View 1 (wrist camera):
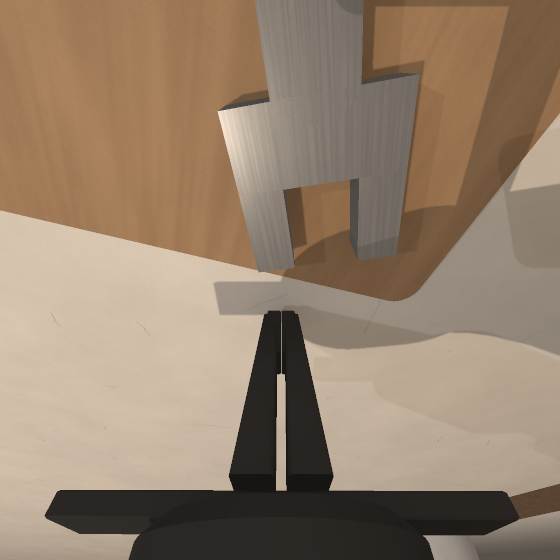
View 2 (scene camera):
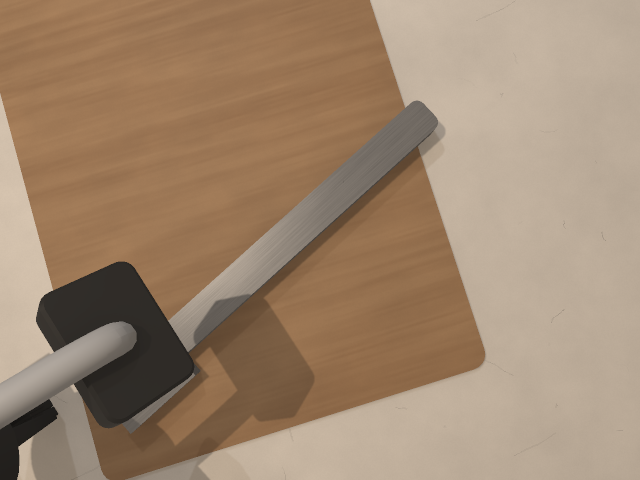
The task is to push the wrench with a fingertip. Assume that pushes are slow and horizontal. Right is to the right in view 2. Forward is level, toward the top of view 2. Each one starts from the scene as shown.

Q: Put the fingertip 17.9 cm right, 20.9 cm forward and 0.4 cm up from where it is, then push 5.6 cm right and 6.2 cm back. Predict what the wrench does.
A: It slides, and turns clockwise by about 15° (seen from above).

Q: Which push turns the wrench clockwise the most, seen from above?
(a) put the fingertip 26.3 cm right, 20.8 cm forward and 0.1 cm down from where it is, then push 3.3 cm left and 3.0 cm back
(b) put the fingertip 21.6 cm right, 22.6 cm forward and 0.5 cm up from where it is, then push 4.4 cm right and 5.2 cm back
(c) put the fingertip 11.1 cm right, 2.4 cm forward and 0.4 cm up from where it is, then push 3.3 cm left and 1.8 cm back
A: (b)

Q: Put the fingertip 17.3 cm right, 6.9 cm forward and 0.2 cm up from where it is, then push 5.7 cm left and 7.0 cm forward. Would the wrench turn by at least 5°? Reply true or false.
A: true

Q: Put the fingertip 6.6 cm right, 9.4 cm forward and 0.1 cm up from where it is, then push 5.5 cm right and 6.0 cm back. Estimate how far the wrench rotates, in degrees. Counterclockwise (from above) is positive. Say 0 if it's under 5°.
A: 20

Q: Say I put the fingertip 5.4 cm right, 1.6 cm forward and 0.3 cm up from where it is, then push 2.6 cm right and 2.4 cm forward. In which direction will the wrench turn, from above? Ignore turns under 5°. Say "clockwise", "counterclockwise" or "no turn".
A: no turn

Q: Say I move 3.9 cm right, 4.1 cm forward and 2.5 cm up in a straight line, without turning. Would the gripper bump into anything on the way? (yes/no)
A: no

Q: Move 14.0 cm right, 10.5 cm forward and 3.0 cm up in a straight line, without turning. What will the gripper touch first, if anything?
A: The wrench
